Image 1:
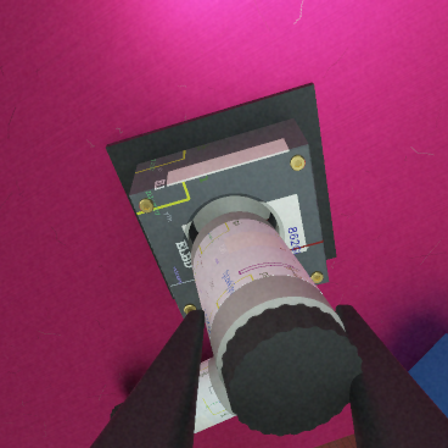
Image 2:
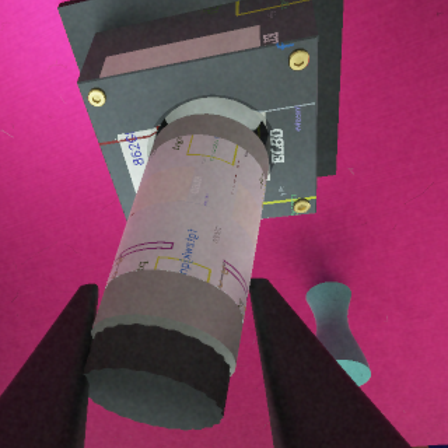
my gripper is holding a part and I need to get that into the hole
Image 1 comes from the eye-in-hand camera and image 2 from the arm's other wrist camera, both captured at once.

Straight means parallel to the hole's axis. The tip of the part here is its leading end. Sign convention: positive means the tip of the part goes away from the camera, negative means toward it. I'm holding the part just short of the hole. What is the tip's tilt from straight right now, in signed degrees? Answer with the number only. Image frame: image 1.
6
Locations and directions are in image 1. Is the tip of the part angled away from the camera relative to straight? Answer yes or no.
yes
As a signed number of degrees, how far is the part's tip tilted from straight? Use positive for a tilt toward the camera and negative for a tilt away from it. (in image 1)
-6°
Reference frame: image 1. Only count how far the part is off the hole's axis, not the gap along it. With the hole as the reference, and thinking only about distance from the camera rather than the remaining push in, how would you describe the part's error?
Further from the camera than the target
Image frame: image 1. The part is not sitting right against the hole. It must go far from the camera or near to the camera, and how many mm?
Near to the camera, by 2.7 mm.
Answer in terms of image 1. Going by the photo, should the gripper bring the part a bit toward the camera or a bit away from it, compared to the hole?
A bit toward the camera, 2.7 mm.
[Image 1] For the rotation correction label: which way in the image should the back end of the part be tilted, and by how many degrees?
Left, 8°
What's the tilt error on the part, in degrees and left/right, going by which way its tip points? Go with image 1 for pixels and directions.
8° left
